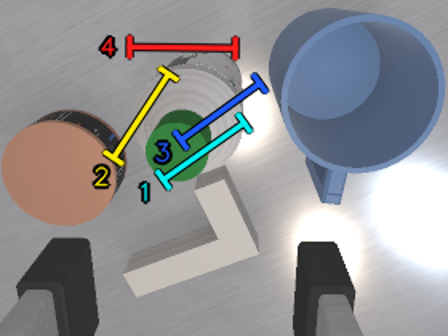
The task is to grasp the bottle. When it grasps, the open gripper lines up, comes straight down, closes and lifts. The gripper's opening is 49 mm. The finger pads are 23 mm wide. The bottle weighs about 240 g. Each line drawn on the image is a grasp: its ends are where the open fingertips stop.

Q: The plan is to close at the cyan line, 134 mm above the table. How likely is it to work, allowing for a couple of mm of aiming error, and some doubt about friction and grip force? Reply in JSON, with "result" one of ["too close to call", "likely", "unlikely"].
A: {"result": "likely"}
